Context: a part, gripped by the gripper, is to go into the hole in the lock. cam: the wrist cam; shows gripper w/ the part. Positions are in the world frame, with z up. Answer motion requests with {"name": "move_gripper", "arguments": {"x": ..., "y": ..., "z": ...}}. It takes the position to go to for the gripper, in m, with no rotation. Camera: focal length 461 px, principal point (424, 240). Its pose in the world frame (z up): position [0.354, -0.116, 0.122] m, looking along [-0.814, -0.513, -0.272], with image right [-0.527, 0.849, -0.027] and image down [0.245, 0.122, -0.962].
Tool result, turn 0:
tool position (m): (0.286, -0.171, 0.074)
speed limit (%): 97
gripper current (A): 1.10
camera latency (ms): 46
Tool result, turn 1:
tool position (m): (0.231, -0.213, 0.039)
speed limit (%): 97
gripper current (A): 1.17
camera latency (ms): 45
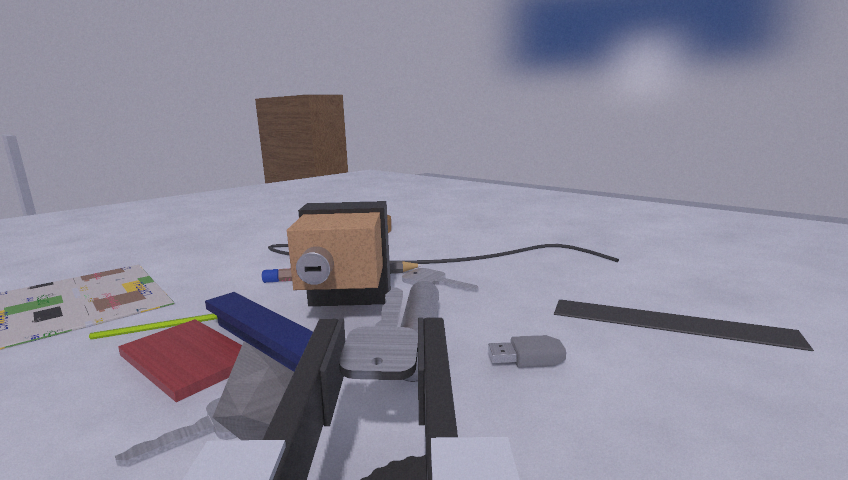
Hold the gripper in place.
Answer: {"name": "move_gripper", "arguments": {"x": 0.231, "y": -0.213, "z": 0.039}}

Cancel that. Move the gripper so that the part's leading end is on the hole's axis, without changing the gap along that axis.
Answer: {"name": "move_gripper", "arguments": {"x": 0.255, "y": -0.251, "z": 0.038}}
